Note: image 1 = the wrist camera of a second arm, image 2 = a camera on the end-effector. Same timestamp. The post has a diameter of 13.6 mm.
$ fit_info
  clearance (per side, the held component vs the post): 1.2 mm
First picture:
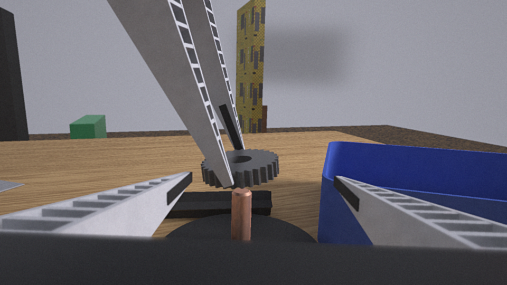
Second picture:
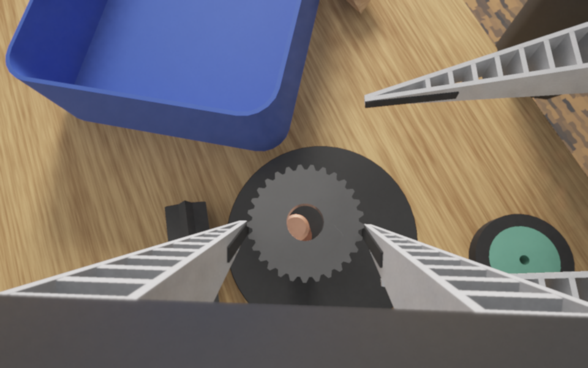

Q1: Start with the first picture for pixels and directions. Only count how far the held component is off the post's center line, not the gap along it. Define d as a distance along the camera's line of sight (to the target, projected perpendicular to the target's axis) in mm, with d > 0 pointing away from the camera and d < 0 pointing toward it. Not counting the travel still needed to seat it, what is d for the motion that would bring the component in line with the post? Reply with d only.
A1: 6
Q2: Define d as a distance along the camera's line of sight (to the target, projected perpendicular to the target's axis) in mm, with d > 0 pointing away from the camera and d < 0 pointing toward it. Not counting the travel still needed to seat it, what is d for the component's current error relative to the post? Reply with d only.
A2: -6
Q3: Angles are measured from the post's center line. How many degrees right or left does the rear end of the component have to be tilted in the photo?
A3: 6° right.
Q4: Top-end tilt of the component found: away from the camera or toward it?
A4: The top end is tilted 2° toward the camera.
